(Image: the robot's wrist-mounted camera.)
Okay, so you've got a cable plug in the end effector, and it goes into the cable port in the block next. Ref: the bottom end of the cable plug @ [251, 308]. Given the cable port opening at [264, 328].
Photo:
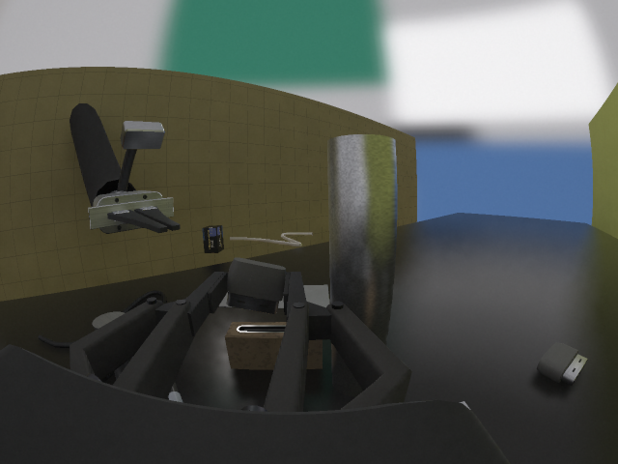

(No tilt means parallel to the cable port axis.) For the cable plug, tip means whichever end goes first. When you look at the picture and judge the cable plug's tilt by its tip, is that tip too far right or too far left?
The tip is too far left.
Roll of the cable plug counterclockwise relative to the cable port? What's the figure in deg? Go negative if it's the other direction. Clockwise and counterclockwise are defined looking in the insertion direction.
7
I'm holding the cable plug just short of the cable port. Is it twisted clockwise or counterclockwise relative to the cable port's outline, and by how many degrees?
Counterclockwise, 7 degrees.
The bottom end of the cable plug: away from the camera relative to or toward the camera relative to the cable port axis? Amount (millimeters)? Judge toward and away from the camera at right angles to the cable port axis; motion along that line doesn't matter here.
away, 5 mm
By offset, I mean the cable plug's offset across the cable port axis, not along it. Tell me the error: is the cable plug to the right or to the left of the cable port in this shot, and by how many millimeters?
To the left, 6 millimeters
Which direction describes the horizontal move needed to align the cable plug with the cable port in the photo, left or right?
Right
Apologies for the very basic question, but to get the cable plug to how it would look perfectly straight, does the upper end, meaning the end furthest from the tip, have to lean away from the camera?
No
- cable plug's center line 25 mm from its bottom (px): [258, 268]
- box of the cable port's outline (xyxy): [237, 326, 290, 331]
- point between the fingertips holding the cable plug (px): [257, 281]
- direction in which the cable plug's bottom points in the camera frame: [-0.21, 0.98, 0.04]
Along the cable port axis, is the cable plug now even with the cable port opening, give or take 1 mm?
no
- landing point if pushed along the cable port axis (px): [253, 325]
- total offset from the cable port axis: 8 mm
